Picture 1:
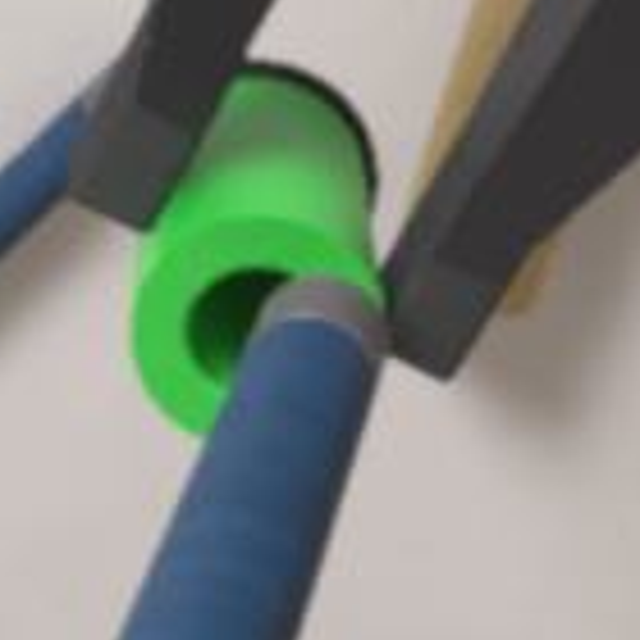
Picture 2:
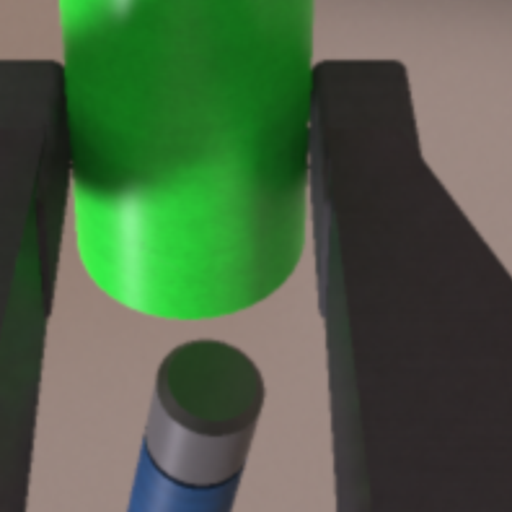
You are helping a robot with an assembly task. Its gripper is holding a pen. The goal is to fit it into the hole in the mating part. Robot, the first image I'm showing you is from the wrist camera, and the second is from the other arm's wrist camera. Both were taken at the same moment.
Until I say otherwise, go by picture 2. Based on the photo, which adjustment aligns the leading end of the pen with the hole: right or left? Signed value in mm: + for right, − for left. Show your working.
Leading end at [212, 380], hole at [191, 229]
Gap along the axis ≈ 12.7 mm
Pushed straight in, it lands at [211, 289]
Its miss has a component of 19.0 px right
Scale that way ≈ 10.5 px/mm
Offset = 19.0 / 10.5 = 1.8 mm
Final answer: -1.8
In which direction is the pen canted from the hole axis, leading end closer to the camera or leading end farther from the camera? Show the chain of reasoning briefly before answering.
Leading end at [212, 380]
20 mm back along its center line: [183, 492]
If it were straight, that would be at [213, 507]
The difference has a component of 13.7 px farther from the camera
At about 8.46 px/mm, that's 13.7 / 8.46 = 1.6 mm
Its rear end leans asin(1.6 / 20) = 5° that way, so its leading end points closer to the camera
Final answer: Closer
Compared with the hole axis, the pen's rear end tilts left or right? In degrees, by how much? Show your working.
Leading end at [212, 380]
20 mm back along its center line: [183, 492]
If it were straight, that would be at [213, 507]
The difference has a component of 29.5 px left
At about 9.49 px/mm, that's 29.5 / 9.49 = 3.1 mm
Its rear end leans asin(3.1 / 20) = 9° that way, so its leading end points right
Final answer: 9° left
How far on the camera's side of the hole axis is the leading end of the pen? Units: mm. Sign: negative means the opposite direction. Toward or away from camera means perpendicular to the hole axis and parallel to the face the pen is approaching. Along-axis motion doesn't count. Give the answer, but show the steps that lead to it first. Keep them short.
Picture 2: leading end at [212, 380], hole at [191, 229]
Picture 1: leading end at [325, 332], hole at [257, 336]
Let g be the gap along the axis, d the offset away from picture 2's camera, and s the offset to the right in picture 2
s ≈ 1.8 mm
In picture 2 it looks 14.3 mm out along the axis: 0.7 g - 0.72 d + 0.01 s = 14.3
In picture 1 it looks -0.2 mm out along the axis: 0.39 g + 0.79 d + 0.48 s = -0.2
Solving: g = 12.6 mm, d = -7.6 mm
Final answer: 7.6
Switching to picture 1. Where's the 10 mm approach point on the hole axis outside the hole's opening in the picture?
[259, 382]
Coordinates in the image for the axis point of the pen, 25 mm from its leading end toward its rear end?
[277, 460]
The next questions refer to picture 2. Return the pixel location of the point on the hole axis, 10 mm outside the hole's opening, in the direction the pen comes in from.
[192, 301]
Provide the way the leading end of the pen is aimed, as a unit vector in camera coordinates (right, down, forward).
[0.16, -0.79, -0.60]
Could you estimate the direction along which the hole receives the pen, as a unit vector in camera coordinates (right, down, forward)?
[0.00, -0.84, -0.54]
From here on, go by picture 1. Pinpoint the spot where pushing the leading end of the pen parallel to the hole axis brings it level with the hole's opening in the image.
[320, 275]
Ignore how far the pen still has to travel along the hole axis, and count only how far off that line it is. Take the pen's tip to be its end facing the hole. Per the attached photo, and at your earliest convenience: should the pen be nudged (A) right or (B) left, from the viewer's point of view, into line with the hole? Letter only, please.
B
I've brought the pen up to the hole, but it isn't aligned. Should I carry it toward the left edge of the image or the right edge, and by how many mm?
The left edge, 5.7 mm
